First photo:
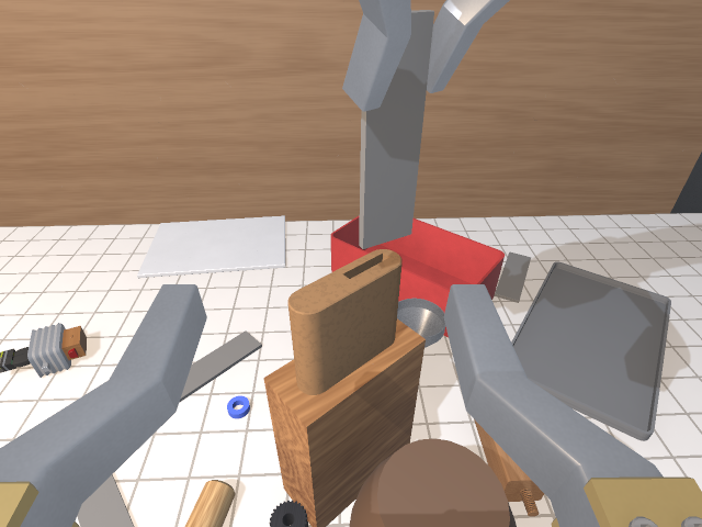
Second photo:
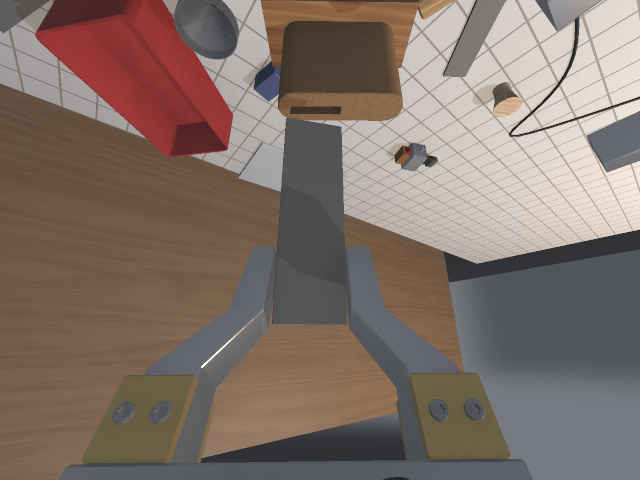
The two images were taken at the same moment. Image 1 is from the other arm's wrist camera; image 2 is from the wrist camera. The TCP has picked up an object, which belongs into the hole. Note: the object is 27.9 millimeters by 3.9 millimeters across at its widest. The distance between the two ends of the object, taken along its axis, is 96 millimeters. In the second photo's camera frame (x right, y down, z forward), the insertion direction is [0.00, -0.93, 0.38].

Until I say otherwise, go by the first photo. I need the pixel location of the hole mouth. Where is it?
[366, 265]

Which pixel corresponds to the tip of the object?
[385, 240]

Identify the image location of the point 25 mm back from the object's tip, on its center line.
[388, 193]

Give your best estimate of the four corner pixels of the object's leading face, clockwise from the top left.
[358, 245], [406, 230], [411, 234], [363, 249]

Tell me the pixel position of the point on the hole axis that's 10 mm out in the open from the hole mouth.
[367, 250]

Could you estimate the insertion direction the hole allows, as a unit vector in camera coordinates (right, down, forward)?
[0.00, 0.81, 0.59]

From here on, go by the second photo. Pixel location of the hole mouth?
[315, 110]

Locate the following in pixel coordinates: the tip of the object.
[313, 124]

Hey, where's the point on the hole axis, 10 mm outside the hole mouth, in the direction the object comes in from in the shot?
[314, 123]

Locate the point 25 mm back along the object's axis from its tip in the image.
[313, 166]

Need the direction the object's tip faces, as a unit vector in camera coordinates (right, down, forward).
[0.00, -0.93, 0.38]

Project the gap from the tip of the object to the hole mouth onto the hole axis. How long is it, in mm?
22.5 mm

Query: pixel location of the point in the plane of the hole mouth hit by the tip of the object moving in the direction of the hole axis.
[314, 91]

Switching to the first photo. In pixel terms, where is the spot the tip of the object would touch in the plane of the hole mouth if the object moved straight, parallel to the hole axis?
[383, 276]

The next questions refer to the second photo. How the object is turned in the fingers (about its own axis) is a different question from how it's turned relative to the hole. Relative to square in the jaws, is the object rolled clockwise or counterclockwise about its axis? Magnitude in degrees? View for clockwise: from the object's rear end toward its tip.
12° clockwise

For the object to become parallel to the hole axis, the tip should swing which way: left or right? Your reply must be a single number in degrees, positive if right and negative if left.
0

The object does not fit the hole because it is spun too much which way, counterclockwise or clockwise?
clockwise

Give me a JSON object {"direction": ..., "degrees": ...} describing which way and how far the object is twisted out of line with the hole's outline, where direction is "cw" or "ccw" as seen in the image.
{"direction": "cw", "degrees": 12}

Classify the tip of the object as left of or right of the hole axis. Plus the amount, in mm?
0.6 mm left

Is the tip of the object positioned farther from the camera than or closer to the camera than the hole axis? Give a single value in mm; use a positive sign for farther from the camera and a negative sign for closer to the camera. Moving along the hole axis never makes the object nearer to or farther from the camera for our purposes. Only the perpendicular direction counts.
-12.6

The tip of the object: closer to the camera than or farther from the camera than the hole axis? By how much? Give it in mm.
12.6 mm closer
